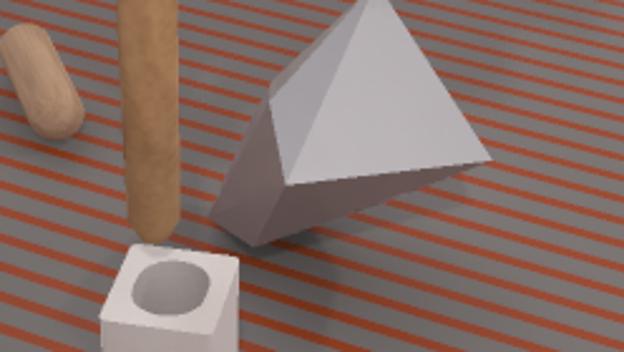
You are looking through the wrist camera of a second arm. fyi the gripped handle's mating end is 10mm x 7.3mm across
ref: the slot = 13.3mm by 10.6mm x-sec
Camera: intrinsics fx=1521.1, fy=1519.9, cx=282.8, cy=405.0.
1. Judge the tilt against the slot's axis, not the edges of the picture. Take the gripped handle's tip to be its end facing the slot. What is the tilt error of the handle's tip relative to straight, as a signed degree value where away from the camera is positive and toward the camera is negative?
+10°

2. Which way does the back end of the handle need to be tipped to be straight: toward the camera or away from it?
The back end needs to be tipped away from the camera.

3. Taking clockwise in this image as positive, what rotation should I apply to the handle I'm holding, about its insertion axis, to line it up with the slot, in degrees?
+14°

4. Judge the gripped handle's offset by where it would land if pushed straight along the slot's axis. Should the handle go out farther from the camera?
No

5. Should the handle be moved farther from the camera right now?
No

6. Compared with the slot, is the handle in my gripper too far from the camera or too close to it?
It's too far from the camera.

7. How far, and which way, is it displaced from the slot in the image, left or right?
2.2 mm left

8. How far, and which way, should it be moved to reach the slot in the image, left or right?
2.2 mm right
